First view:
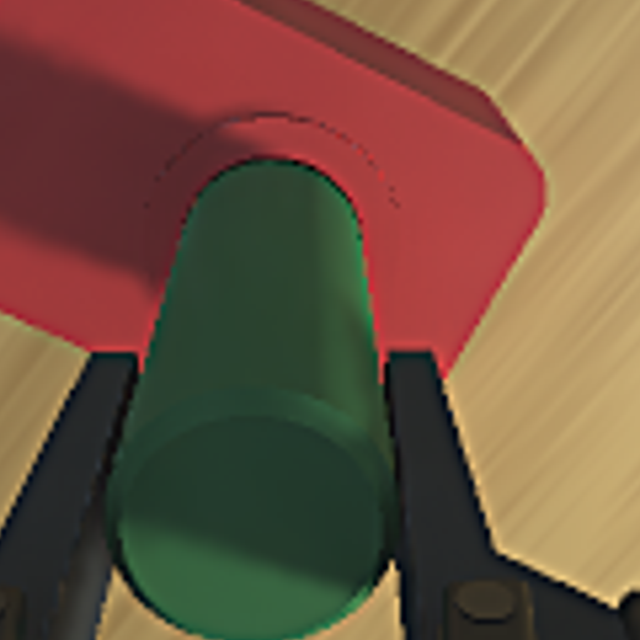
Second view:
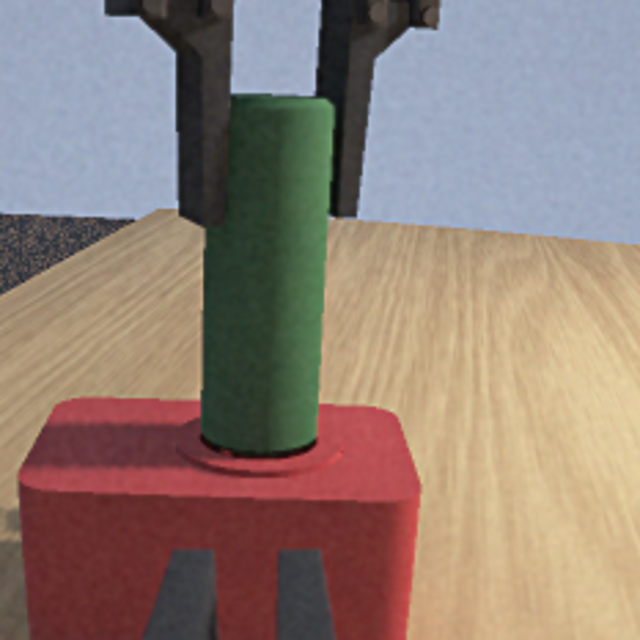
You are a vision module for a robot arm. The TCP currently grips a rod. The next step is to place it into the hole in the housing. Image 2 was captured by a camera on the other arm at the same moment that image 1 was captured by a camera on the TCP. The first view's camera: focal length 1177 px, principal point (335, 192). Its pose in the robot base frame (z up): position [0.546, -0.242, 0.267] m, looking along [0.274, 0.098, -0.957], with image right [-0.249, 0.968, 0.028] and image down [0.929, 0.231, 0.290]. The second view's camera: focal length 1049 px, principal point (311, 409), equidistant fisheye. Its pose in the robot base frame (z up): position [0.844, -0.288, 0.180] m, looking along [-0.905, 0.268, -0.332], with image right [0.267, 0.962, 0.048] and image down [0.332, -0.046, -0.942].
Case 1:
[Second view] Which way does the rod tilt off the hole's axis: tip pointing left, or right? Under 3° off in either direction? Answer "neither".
neither
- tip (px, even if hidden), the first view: (272, 243)
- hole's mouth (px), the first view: (272, 243)
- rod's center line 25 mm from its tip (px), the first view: (268, 301)
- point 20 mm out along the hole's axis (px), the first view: (268, 288)
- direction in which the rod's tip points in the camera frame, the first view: [-0.03, -0.29, 0.96]
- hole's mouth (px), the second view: (258, 437)
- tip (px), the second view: (258, 437)
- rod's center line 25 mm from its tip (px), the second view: (261, 339)
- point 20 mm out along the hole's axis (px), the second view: (261, 360)
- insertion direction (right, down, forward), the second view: [-0.05, 0.94, 0.33]
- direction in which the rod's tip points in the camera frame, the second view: [-0.05, 0.94, 0.33]
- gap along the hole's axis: 0.2 mm
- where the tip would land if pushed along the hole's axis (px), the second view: (258, 437)
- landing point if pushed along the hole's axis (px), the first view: (272, 242)

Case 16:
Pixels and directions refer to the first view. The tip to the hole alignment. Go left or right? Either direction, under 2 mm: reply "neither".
neither

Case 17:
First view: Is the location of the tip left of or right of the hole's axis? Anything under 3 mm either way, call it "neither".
neither
